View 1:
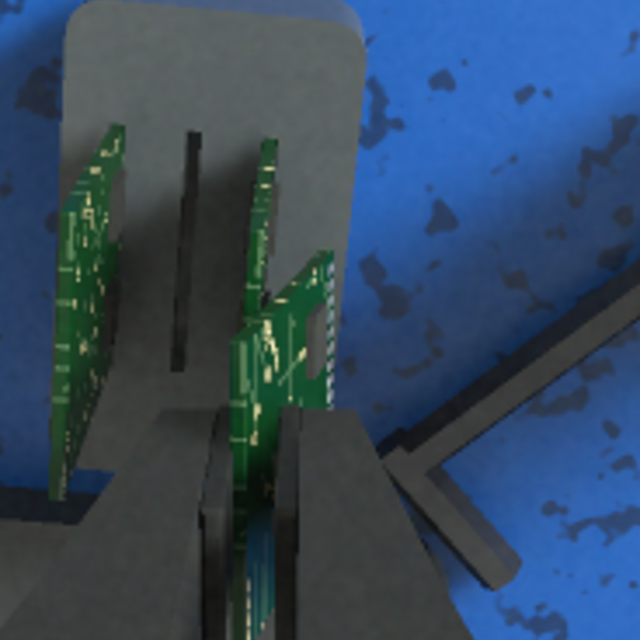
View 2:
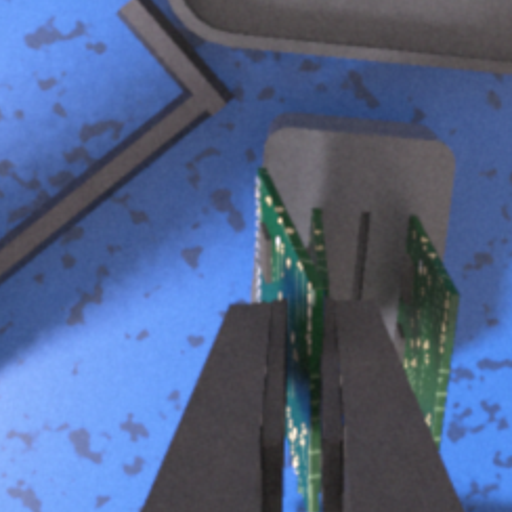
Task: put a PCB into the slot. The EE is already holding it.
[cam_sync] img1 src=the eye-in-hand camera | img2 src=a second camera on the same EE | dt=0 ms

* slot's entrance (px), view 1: [185, 255]
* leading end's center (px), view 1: [326, 375]
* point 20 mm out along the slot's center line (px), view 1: [171, 304]
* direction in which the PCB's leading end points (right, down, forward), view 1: [0.19, -0.24, 0.95]
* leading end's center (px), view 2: [261, 251]
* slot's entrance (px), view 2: [357, 290]
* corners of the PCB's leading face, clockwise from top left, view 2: [256, 166], [265, 165], [265, 331], [256, 332]
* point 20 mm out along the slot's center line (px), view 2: [365, 334]
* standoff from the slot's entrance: 11 mm
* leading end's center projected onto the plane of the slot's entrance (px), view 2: [263, 233]
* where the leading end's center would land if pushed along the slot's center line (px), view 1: [326, 344]
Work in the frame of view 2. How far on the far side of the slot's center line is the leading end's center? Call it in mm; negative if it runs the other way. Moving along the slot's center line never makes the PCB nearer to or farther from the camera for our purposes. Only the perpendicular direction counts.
-13
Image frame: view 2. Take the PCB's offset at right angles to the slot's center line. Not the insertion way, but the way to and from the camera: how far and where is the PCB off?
13 mm too close to the camera
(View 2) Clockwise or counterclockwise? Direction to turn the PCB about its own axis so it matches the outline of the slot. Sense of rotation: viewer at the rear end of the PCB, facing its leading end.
clockwise
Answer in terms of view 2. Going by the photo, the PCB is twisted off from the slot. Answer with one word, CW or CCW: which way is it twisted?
CCW
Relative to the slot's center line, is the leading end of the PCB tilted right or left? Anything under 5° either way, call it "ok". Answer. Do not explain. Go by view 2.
left
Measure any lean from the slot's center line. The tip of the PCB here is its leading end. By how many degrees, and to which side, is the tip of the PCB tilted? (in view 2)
10.2° to the left
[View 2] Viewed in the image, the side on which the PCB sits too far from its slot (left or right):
Left
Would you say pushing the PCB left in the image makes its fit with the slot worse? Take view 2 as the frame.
Yes
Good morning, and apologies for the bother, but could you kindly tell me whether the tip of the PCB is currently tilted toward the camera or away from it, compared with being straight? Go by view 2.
Toward
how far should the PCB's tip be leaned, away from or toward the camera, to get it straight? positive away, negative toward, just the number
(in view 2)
+6.3°
